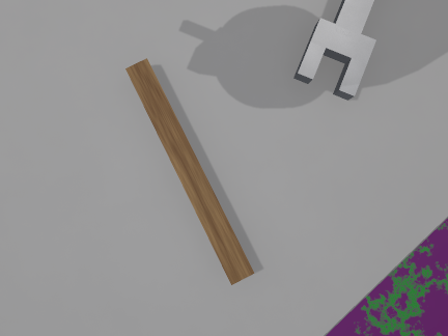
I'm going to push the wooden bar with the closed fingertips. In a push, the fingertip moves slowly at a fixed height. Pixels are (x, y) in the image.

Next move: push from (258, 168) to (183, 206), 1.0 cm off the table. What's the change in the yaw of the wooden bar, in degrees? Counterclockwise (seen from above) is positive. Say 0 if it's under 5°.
-23
